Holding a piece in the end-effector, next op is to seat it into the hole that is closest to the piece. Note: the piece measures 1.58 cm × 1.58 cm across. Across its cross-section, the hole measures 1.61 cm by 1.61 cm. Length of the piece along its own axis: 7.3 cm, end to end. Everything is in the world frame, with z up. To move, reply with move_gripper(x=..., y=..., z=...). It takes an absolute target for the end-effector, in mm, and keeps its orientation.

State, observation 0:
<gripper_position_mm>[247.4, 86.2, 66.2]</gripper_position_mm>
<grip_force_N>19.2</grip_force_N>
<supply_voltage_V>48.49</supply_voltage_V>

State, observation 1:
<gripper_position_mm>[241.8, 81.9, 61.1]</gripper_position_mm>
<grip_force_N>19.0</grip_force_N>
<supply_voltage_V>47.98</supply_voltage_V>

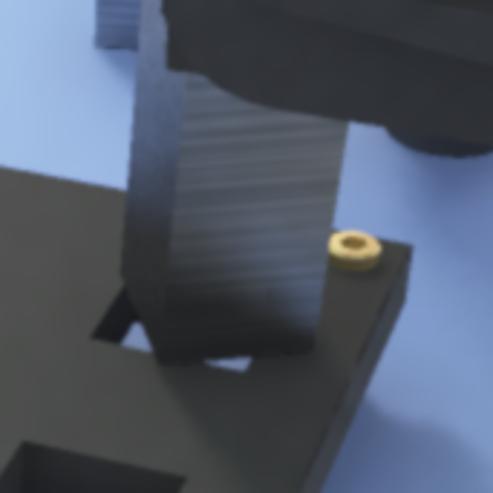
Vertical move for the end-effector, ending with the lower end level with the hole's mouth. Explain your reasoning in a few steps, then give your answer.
Now at [241.8, 81.9, 61.1]
Move by [0.0, 0.0, -0.7]
x: 241.8 + 0.0 = 241.8
y: 81.9 + 0.0 = 81.9
z: 61.1 - 0.7 = 60.4
Answer: move_gripper(x=241.8, y=81.9, z=60.4)
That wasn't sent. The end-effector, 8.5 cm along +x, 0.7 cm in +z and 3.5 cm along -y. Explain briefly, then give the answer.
Now at [241.8, 81.9, 61.1]
Move by [85.0, -35.0, 7.0]
x: 241.8 + 85.0 = 326.8
y: 81.9 - 35.0 = 46.9
z: 61.1 + 7.0 = 68.1
Answer: move_gripper(x=326.8, y=46.9, z=68.1)
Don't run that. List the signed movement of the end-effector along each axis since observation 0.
[-5.6, -4.3, -5.1]
